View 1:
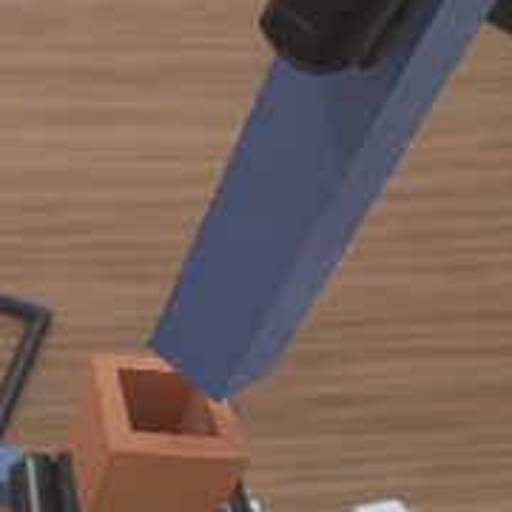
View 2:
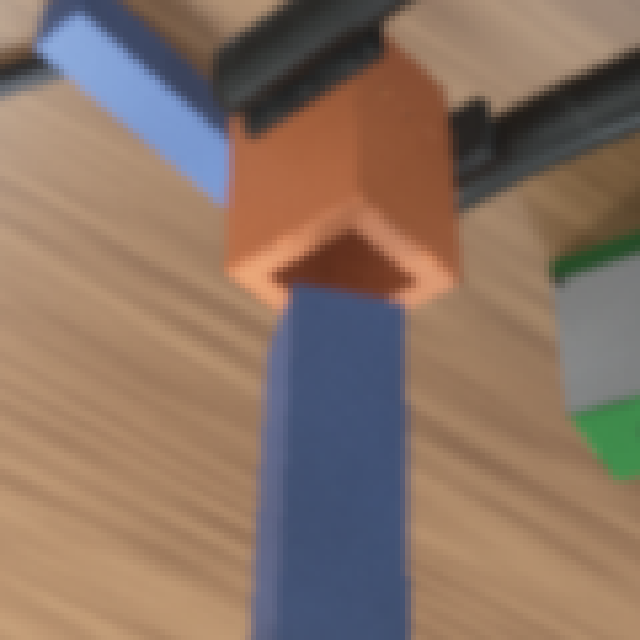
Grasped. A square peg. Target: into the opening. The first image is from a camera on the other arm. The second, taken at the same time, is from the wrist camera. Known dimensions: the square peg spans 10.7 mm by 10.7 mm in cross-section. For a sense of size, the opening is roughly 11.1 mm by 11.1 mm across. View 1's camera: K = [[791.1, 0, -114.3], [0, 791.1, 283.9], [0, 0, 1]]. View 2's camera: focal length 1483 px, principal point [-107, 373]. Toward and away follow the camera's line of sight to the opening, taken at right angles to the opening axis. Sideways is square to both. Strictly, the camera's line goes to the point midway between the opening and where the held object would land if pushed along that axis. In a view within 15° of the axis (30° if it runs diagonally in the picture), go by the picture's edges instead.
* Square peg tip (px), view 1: [208, 360]
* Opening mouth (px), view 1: [166, 401]
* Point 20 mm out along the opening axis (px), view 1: [213, 283]
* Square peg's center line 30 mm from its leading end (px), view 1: [319, 146]
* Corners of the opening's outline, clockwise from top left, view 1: [116, 367], [198, 373], [220, 437], [131, 431]
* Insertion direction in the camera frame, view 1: [-0.04, 0.77, 0.64]
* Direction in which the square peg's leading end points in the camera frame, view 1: [-0.10, 0.76, 0.64]
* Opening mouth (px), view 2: [342, 279]
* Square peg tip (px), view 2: [333, 327]
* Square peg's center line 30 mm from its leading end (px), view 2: [327, 583]
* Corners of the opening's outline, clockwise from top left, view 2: [264, 275], [353, 227], [421, 283], [332, 327]
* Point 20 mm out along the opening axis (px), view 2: [347, 436]
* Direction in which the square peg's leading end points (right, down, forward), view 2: [0.20, -0.76, 0.62]
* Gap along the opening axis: 8.6 mm
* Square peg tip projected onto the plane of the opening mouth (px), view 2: [332, 262]
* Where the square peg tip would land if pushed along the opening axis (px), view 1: [188, 407]

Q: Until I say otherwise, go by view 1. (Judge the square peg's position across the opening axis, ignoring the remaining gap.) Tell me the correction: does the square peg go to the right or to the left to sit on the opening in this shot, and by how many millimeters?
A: To the left, 2.7 millimeters

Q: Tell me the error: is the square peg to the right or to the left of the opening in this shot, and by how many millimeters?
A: To the right, 2.7 millimeters

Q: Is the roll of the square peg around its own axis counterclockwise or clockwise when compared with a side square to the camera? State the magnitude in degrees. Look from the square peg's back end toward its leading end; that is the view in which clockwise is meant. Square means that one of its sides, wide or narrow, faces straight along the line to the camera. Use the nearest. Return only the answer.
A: Clockwise, 22 degrees

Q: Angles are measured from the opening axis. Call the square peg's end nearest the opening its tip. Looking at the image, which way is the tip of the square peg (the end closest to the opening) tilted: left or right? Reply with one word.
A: left

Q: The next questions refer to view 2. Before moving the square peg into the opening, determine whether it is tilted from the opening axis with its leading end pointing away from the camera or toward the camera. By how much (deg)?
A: Away, 3 degrees

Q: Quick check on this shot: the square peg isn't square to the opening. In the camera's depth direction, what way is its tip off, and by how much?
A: Away from the camera, 3°
